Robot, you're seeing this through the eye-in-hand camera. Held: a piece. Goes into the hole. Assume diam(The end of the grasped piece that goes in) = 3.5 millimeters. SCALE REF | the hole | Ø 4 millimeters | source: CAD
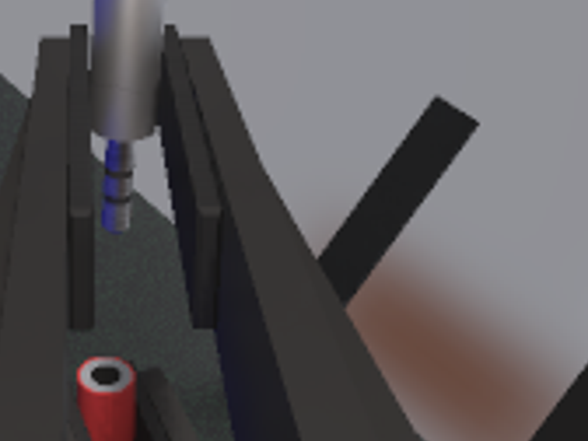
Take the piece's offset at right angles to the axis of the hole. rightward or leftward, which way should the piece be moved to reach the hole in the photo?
leftward
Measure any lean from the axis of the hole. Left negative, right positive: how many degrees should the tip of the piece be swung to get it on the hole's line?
3°
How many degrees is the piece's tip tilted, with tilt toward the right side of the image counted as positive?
-3°
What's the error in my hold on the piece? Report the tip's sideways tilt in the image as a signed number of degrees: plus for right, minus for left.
-3°
